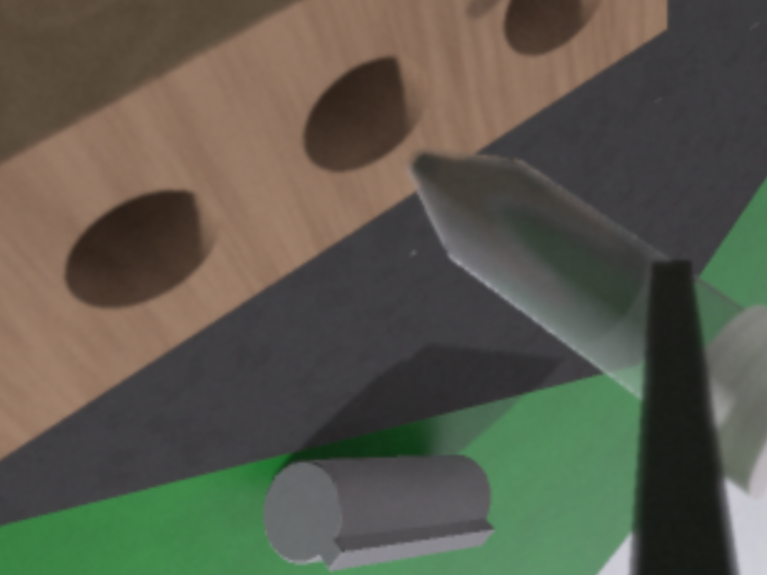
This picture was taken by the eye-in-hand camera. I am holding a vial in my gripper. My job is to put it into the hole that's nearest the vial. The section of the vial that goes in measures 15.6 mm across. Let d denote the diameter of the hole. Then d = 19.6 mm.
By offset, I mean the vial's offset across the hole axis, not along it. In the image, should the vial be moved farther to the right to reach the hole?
No
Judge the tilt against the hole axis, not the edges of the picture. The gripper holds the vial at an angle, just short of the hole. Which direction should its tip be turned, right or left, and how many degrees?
Right, 9.6 degrees
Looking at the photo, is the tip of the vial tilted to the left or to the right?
To the left.
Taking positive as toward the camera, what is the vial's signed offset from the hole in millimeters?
-2 mm
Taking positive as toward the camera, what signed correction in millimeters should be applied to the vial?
+2 mm
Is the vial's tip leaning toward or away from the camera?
It's leaning away from the camera.
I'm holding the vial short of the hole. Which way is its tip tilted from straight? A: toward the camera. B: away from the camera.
B
